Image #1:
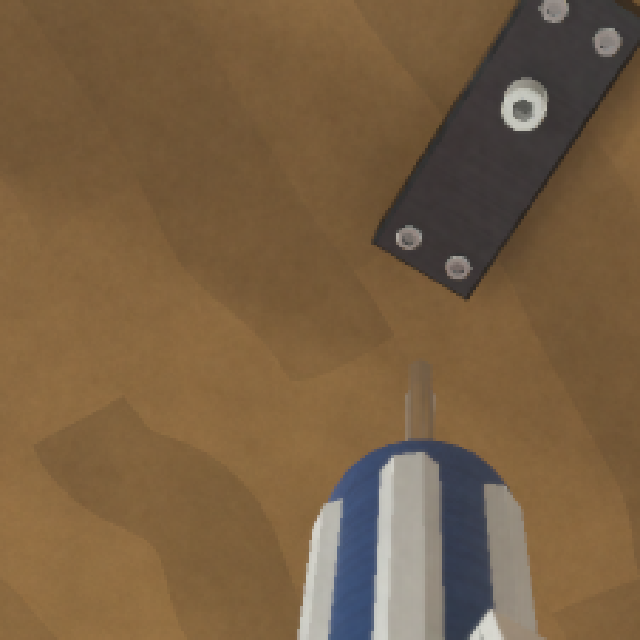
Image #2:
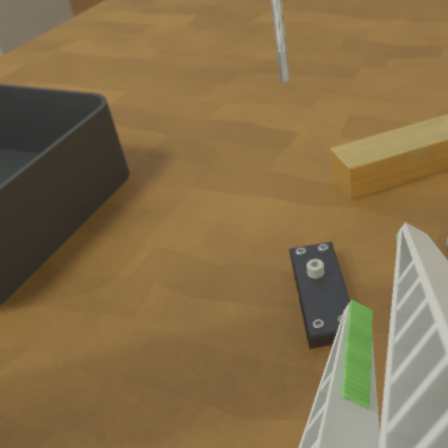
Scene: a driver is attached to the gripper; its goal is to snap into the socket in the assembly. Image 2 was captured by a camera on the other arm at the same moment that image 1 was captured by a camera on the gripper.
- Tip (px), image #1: (420, 370)
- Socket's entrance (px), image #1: (523, 110)
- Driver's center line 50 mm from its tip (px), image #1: (420, 514)
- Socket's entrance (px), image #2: (315, 264)
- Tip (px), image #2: (285, 81)
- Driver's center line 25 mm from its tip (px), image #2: (276, 2)
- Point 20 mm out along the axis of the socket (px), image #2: (311, 228)
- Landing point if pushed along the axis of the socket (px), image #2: (307, 273)
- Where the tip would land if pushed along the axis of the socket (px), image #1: (484, 125)
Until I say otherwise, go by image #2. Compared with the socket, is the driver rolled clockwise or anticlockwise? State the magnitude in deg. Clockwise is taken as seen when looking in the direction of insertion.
Unclear from this view: somewhere between 12 deg clockwise and 21 deg anticlockwise. A closer look or another angle would help.
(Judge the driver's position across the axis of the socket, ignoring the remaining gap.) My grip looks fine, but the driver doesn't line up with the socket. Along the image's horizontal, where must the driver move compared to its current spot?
To the right of it.
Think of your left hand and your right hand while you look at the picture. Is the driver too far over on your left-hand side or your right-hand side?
It's too far over on the left-hand side.
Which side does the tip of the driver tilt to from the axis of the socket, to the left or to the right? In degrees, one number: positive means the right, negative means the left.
0
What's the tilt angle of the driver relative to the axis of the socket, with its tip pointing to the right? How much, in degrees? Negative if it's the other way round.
0
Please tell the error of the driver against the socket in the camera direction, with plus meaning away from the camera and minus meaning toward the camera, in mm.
-5.9 mm
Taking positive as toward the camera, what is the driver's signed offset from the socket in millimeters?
+5.9 mm
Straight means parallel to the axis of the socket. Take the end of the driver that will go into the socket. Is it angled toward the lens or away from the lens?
Toward the lens
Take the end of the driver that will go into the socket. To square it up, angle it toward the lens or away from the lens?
Away from the lens
